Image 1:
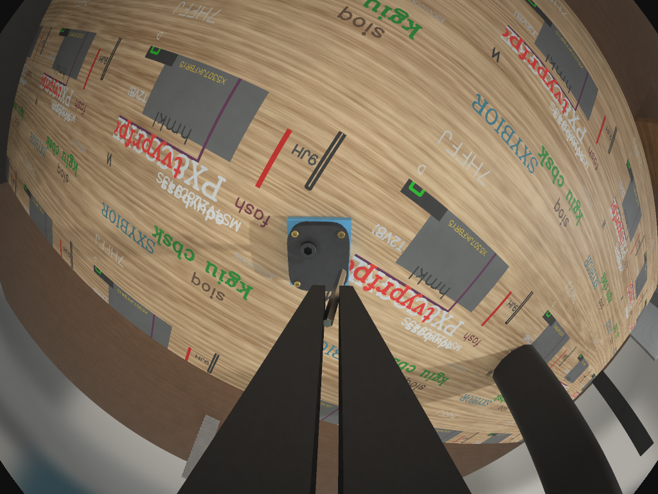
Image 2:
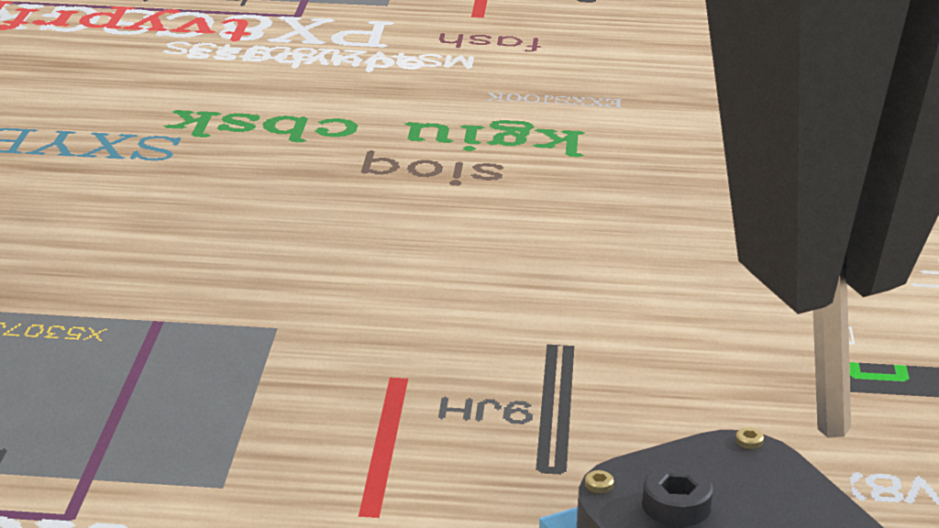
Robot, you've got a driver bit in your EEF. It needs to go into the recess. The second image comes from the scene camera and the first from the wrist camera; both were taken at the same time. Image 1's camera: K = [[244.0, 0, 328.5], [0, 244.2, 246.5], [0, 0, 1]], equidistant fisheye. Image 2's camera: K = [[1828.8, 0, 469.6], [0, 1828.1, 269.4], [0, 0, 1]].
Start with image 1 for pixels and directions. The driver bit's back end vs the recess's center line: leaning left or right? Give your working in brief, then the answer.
Leading end at (342, 272)
30 mm back along its center line: (334, 298)
If it were straight, that would be at (344, 300)
The difference has a component of 9.7 px left
At about 2.04 px/mm, that's 9.7 / 2.04 = 4.8 mm
Its back end leans asin(4.8 / 30) = 9° that way, so its leading end points right
Answer: left
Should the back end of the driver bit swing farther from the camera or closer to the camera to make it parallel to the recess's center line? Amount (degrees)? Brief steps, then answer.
Leading end at (342, 272)
30 mm back along its center line: (334, 298)
If it were straight, that would be at (344, 300)
The difference has a component of 0.3 px closer to the camera
At about 1.69 px/mm, that's 0.3 / 1.69 = 0.2 mm
Its back end leans asin(0.2 / 30) = 0° that way
Answer: 0 deg
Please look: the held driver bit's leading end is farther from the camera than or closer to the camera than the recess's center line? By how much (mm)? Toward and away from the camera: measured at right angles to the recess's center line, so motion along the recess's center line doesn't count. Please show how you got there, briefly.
Image 1: leading end at (342, 272), recess at (307, 251)
Image 2: leading end at (834, 429), recess at (678, 484)
Let g be the gap along the axis, d the offset away from image 1's camera, and s the offset to the right in image 1
s ≈ 22.4 mm
In image 1 it looks 6.6 mm out along the axis: 0.4 g + 0.9 d - 0.17 s = 6.6
In image 2 it looks 10.7 mm out along the axis: 0.82 g - 0.5 d + 0.3 s = 10.7
Solving: g = 9.4 mm, d = 7.4 mm
Answer: farther, 7.4 mm
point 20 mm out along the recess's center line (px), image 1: (303, 265)
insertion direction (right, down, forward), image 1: [0.02, -0.37, 0.93]
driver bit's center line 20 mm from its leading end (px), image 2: (830, 323)
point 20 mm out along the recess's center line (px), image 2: (688, 375)
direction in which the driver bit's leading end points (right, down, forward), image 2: [0.13, 0.84, 0.53]
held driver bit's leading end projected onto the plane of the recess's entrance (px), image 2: (827, 480)
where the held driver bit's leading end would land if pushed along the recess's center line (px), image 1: (342, 265)
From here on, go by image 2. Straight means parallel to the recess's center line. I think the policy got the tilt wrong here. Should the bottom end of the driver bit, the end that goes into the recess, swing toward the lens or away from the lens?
toward
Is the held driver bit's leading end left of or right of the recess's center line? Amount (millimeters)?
right, 22.7 mm
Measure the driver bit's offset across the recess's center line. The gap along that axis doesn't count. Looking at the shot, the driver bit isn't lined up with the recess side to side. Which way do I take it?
Left
